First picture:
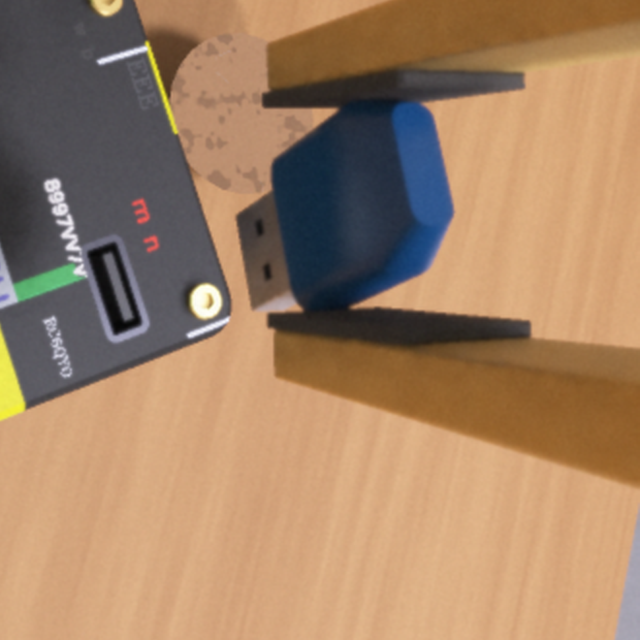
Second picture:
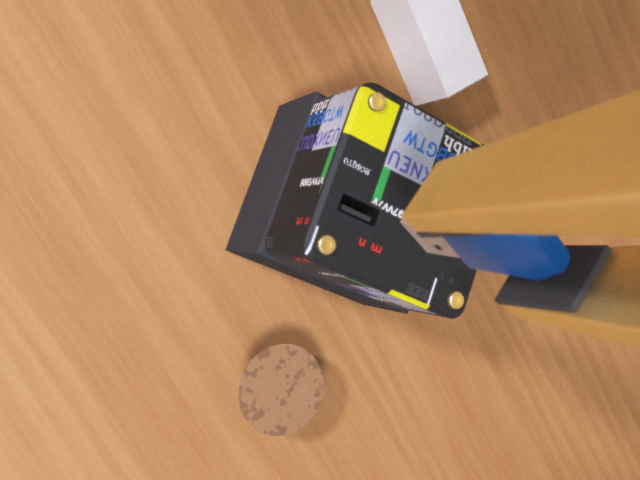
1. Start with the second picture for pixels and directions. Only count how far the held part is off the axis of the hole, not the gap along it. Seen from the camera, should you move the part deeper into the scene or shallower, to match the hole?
Deeper

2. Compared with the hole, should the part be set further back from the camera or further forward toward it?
Further back

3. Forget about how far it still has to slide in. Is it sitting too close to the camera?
Yes

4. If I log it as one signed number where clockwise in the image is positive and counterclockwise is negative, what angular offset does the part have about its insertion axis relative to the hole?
16°

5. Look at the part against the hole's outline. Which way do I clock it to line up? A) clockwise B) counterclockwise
B

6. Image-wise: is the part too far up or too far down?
Too far down

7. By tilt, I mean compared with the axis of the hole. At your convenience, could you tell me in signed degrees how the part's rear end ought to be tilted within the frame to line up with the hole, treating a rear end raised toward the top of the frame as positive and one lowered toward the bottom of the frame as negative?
+5°

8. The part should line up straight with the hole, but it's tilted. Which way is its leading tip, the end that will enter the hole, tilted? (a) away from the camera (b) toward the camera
b

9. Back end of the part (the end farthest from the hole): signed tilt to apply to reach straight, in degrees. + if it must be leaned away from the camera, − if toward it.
-11°
